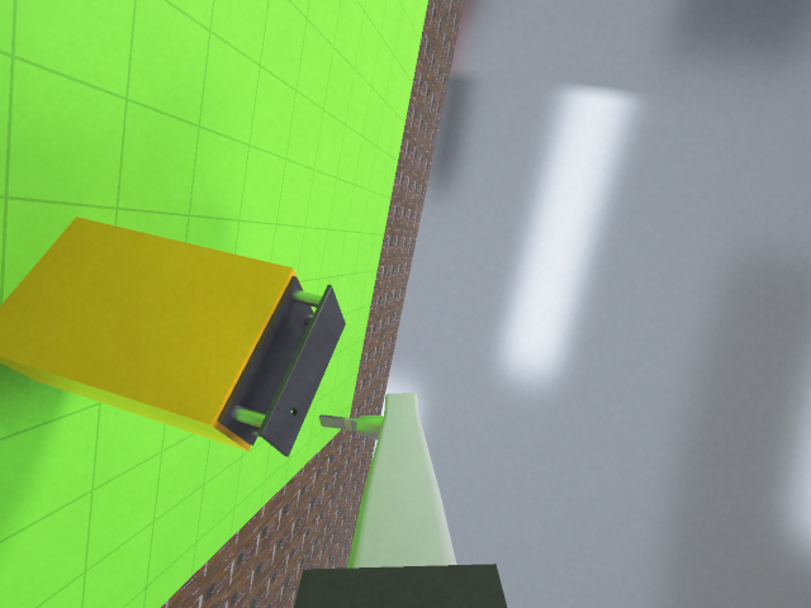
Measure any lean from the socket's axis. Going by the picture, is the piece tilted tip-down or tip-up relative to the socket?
tip-down

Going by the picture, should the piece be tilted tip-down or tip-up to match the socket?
tip-up

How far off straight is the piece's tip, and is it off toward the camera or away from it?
7°, away from the camera

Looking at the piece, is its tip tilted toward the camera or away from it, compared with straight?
away

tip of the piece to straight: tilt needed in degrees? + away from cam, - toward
-7°
